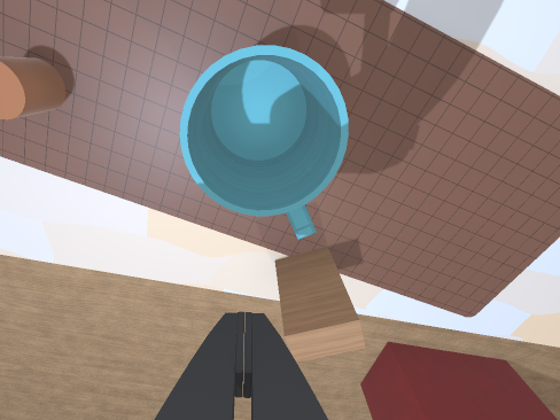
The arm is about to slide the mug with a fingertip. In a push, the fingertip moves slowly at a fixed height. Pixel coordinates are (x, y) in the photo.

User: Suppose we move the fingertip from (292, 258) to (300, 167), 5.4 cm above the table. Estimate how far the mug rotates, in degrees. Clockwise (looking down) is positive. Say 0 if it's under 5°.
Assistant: -21
